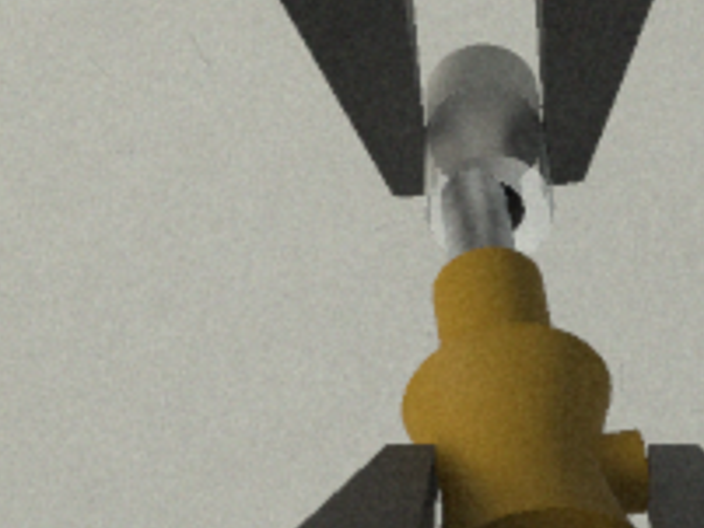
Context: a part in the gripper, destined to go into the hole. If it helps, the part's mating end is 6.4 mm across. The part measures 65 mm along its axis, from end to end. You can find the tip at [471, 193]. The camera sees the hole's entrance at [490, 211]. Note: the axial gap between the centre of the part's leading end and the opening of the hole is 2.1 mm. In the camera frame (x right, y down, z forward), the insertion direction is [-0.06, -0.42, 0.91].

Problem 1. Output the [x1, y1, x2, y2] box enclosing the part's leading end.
[441, 169, 500, 215]
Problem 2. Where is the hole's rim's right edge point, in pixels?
[523, 208]
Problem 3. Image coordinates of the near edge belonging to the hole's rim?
[488, 182]
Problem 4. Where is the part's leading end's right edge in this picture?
[500, 189]
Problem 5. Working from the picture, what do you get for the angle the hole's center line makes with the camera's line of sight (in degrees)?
32
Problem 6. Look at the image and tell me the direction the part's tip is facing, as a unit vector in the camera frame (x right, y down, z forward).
[-0.14, -0.53, 0.83]
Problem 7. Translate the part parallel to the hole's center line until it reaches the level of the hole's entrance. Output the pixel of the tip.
[470, 181]
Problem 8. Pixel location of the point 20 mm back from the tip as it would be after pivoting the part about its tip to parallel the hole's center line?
[477, 313]
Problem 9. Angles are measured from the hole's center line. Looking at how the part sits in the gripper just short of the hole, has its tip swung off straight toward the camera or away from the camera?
Its tip has swung 8° toward the camera.
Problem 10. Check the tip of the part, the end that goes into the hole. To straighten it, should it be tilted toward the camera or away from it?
Away from it
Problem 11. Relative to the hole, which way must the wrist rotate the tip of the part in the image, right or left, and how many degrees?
Right, 4 degrees
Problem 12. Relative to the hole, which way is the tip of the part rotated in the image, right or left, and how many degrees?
Left, 4 degrees
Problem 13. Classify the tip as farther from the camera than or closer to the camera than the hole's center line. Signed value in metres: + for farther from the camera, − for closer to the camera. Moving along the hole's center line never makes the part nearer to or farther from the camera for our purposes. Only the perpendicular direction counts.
-0.0035
